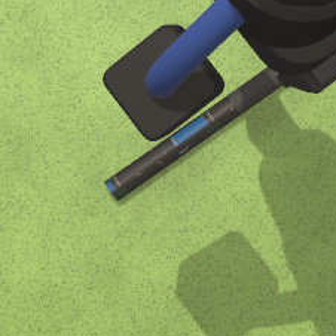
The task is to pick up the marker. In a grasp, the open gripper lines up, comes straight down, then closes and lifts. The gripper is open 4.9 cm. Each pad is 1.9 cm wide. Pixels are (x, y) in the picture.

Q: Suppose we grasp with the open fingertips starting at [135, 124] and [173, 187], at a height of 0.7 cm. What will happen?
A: It's held firmly, and lifts cleanly.
